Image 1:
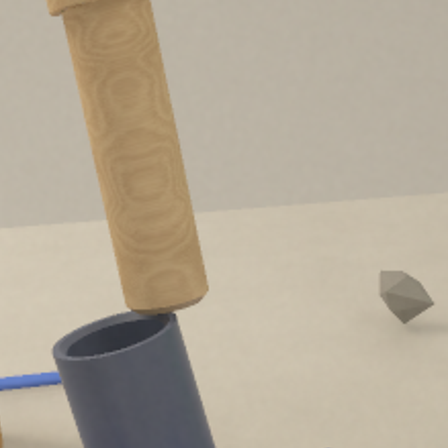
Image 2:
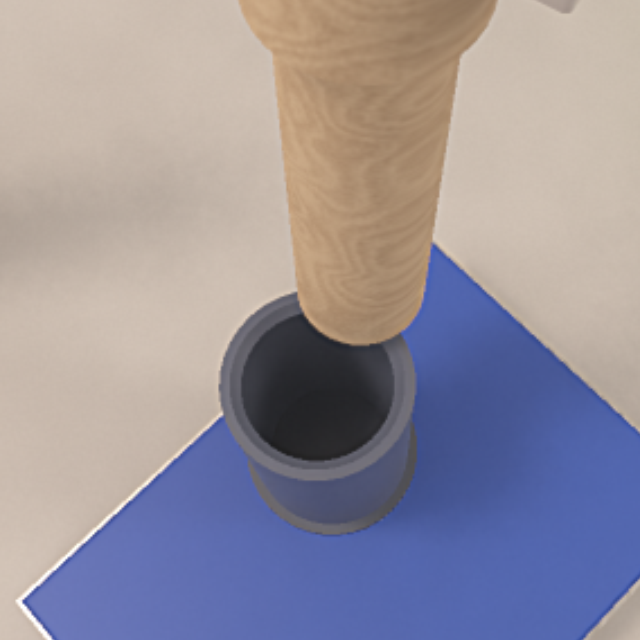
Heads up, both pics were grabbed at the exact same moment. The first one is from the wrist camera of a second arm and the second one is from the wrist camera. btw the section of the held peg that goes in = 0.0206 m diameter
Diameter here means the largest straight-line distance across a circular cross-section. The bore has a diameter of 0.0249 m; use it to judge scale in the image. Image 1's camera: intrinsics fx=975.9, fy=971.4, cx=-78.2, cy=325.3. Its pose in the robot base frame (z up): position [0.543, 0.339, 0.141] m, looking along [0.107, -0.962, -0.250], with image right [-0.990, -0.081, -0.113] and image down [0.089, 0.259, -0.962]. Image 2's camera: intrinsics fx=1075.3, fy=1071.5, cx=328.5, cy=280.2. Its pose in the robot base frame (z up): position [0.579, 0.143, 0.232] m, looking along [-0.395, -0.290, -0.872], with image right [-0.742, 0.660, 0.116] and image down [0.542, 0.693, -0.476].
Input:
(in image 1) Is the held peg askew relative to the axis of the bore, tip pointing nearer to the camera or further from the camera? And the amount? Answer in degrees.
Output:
nearer, 3°
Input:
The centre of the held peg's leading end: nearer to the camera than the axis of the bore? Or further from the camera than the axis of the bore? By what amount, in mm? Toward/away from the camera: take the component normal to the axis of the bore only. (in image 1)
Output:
further, 7 mm
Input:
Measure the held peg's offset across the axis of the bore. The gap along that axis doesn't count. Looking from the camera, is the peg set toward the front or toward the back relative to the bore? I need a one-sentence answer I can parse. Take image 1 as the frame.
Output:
It is set toward the back.
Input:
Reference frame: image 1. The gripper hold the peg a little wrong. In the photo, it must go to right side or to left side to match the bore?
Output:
Left side
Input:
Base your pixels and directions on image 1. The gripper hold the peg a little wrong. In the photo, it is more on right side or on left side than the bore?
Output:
Right side
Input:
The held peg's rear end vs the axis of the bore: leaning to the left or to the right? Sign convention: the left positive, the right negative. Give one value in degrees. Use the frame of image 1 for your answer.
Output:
-5
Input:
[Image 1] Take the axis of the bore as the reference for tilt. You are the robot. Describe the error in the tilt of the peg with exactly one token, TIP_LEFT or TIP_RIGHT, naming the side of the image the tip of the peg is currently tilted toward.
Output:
TIP_LEFT
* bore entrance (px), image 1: (113, 333)
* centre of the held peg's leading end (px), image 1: (168, 304)
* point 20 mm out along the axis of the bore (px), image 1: (89, 258)
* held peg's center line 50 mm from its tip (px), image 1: (126, 108)
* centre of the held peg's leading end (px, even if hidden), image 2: (360, 290)
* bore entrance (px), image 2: (316, 382)
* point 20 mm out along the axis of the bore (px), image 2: (309, 347)
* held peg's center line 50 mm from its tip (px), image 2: (364, 121)
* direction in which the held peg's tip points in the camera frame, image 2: [0.02, 0.42, 0.91]
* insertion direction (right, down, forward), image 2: [0.05, 0.34, 0.94]
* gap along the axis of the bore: 1 mm
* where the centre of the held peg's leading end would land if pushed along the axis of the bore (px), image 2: (360, 292)
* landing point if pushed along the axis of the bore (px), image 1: (169, 308)
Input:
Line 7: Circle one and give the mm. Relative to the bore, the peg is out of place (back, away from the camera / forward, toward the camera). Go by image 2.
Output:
Back, away from the camera, 14 mm
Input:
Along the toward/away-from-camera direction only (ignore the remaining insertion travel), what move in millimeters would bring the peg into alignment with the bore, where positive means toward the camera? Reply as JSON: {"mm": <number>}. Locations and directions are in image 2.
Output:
{"mm": 14}
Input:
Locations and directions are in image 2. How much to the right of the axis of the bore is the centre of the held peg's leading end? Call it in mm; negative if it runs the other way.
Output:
9
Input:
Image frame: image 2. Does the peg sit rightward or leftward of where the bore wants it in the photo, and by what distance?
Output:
Rightward, 9 mm
